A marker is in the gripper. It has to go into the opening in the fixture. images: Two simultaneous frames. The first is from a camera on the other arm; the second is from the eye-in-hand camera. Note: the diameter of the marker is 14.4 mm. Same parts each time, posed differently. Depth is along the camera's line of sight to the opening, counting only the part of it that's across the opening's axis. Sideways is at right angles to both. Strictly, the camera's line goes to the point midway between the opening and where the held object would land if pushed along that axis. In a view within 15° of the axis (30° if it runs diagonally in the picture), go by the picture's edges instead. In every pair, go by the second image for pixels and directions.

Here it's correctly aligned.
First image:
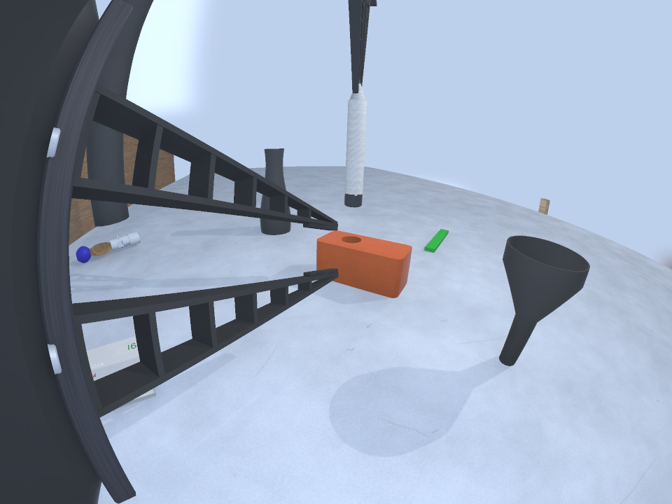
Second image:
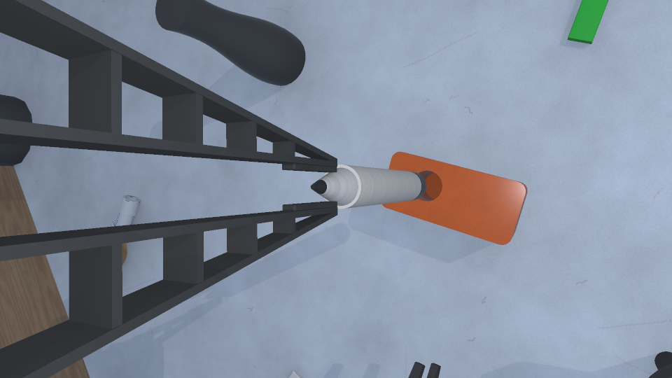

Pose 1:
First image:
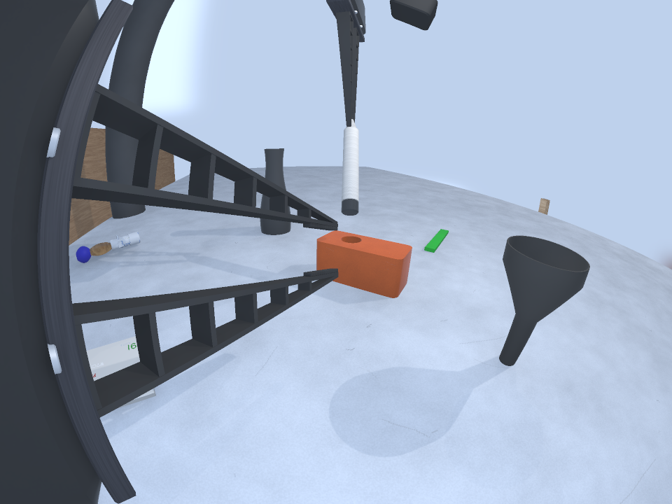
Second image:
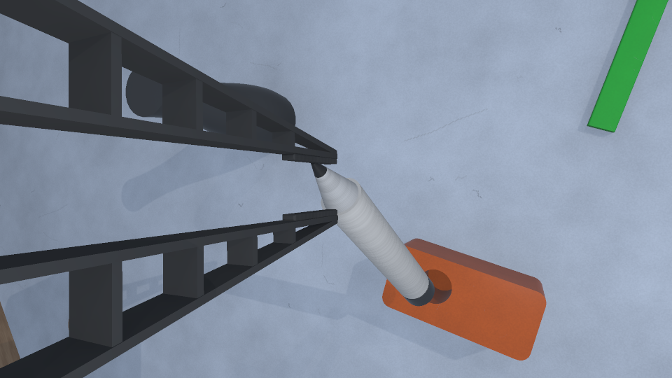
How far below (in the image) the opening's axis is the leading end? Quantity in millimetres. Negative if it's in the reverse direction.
-2

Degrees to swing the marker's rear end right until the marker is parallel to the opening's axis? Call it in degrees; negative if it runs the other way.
7

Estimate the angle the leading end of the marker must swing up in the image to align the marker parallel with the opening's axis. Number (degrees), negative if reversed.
33
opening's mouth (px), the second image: (434, 286)

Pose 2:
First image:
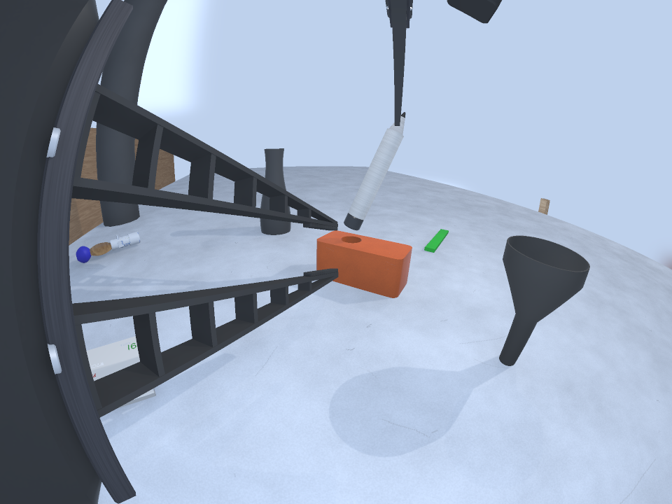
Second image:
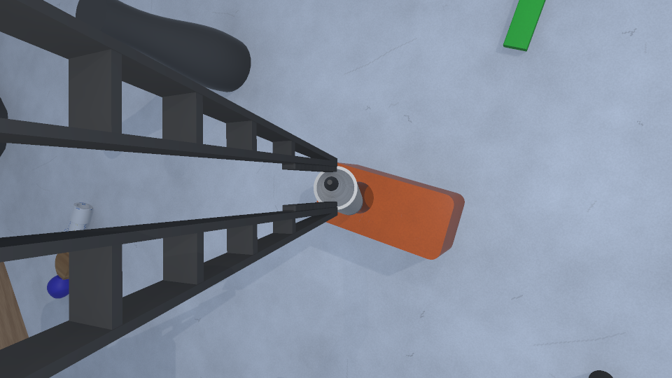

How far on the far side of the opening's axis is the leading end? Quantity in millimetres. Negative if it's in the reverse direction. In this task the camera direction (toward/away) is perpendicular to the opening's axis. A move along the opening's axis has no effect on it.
1

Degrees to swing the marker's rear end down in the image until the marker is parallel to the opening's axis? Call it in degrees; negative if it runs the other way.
3

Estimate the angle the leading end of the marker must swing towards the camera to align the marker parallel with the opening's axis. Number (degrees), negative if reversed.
22
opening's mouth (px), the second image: (358, 197)

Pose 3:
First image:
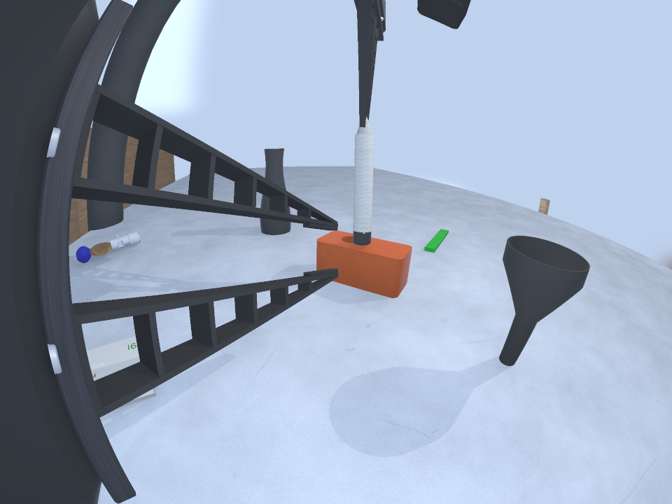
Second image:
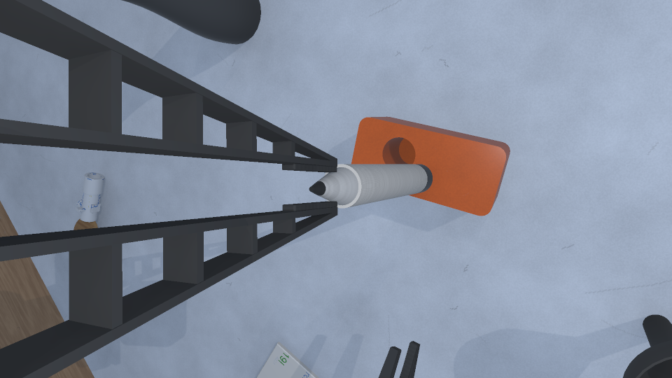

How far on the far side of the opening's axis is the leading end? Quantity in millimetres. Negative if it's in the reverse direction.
-6

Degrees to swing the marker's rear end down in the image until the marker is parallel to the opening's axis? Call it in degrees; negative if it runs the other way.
7

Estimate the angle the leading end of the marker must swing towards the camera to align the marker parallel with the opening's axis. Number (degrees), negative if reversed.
0
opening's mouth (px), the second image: (398, 154)
